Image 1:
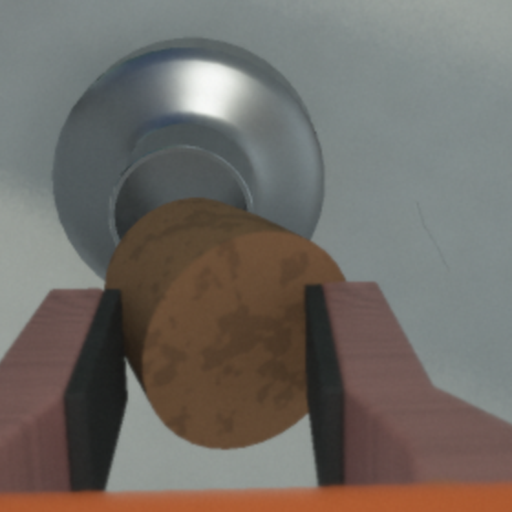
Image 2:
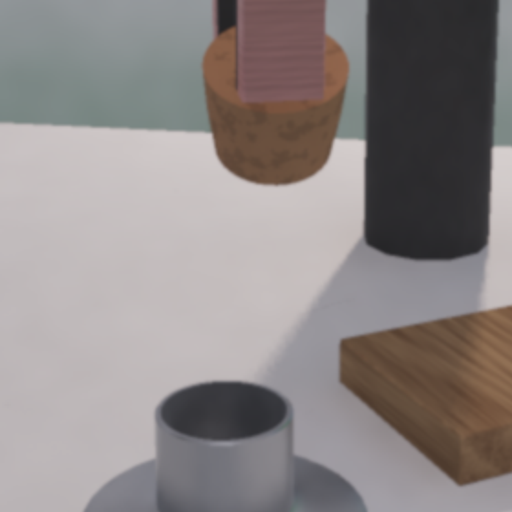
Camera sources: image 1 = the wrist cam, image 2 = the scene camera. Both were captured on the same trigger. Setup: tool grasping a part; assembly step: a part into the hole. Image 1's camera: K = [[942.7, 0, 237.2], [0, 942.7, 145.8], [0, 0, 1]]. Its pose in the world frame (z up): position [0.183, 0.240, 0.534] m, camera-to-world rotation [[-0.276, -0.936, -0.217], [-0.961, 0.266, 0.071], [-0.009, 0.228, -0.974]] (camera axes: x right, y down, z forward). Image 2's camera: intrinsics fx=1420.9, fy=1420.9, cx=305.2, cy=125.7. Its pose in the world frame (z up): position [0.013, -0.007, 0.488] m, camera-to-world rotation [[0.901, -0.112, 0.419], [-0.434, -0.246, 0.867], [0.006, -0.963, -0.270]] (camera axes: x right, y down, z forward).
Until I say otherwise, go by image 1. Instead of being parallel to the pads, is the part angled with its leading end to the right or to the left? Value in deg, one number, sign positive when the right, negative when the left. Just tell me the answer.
-26

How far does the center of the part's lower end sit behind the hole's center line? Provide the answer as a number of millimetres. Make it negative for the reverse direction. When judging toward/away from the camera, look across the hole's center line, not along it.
-11.6

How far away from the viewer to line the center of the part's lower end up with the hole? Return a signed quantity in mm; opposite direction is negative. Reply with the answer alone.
11.6

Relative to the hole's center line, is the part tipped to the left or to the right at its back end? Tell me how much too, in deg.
right, 26°
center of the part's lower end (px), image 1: x=186, y=279
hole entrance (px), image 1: x=181, y=216
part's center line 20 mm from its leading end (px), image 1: x=244, y=334
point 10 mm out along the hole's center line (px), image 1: x=177, y=231
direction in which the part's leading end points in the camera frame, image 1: [-0.43, -0.24, 0.87]
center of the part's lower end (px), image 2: x=273, y=144
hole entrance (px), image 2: x=224, y=409
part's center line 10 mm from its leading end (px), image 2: x=274, y=110
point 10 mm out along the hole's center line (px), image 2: x=223, y=370
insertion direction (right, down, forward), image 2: [-0.01, 0.96, 0.27]
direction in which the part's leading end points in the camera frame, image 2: [-0.04, 0.74, 0.67]
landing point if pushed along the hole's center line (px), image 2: x=273, y=417
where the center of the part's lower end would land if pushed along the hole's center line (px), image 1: x=204, y=169

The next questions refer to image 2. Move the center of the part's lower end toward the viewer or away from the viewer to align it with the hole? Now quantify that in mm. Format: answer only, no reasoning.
away, 3.8 mm

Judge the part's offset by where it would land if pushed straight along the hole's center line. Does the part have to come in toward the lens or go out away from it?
out
